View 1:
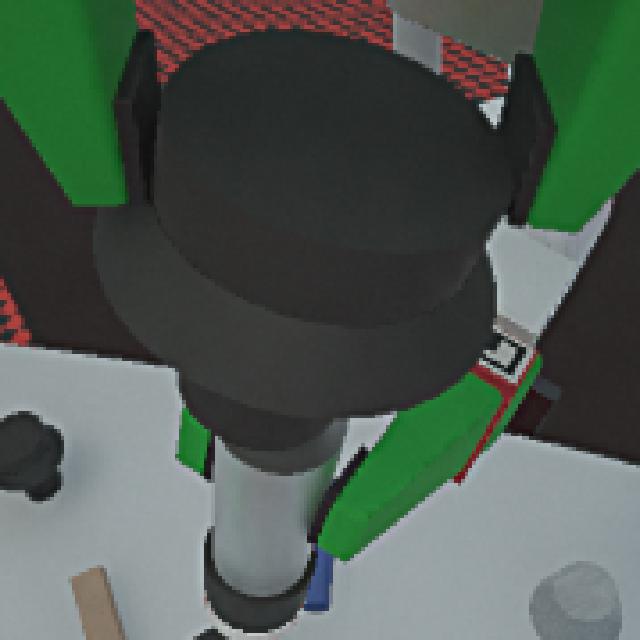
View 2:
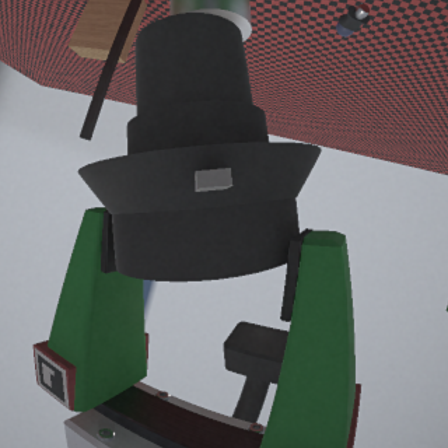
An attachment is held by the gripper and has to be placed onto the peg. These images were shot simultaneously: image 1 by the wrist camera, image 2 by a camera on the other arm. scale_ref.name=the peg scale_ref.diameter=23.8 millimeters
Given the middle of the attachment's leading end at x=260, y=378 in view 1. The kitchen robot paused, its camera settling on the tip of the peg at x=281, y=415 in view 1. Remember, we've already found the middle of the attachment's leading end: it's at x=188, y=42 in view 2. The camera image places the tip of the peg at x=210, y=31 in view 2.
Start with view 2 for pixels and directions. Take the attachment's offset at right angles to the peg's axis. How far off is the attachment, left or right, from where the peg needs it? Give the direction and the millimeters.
6 mm left
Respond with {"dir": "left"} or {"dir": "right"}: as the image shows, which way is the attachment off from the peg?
{"dir": "left"}
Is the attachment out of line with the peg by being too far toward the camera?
Yes
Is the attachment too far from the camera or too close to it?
Too close to the camera, by 2 mm.
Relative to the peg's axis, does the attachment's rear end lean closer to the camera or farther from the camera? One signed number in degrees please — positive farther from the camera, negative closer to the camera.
-2.8
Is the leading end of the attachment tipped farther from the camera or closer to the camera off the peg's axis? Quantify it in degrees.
farther, 2.8 degrees
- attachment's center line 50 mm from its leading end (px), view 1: x=331, y=162
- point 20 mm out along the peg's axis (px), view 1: x=292, y=347
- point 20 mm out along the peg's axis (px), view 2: x=209, y=97
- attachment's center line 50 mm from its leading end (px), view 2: x=206, y=232
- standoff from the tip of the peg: 5 mm
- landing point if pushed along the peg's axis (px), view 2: x=189, y=28
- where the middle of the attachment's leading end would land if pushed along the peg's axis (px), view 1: x=258, y=393
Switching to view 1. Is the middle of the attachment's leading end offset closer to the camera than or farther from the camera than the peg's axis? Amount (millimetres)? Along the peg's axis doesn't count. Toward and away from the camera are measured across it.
farther, 4 mm
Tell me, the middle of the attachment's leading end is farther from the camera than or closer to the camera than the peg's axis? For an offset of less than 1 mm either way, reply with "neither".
farther
